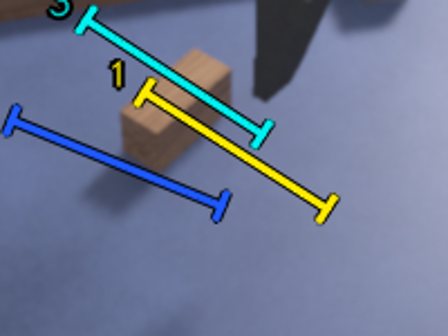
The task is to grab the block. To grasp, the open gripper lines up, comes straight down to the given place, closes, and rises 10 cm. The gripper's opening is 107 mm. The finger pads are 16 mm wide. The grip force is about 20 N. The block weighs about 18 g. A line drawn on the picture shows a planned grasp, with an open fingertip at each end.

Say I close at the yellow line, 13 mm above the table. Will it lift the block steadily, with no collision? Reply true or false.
true
